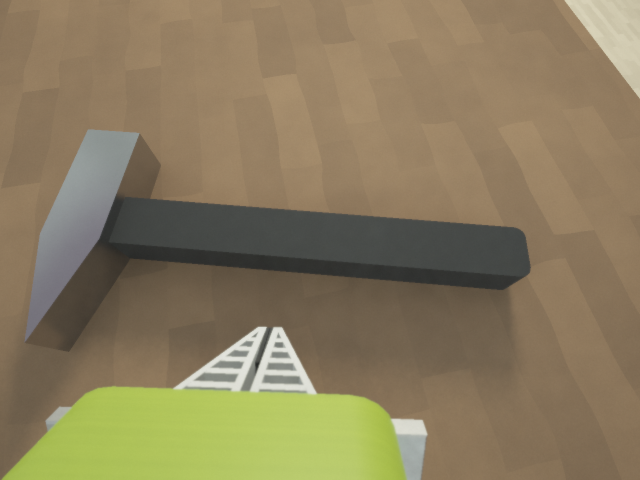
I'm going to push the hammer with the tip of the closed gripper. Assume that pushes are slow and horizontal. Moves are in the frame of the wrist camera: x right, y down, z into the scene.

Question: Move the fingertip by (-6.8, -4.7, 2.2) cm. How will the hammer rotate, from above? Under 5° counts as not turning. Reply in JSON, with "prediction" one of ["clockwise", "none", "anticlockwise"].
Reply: {"prediction": "anticlockwise"}

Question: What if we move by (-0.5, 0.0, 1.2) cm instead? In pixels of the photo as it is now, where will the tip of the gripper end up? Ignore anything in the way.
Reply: (262, 333)

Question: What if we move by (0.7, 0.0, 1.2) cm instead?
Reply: (289, 333)
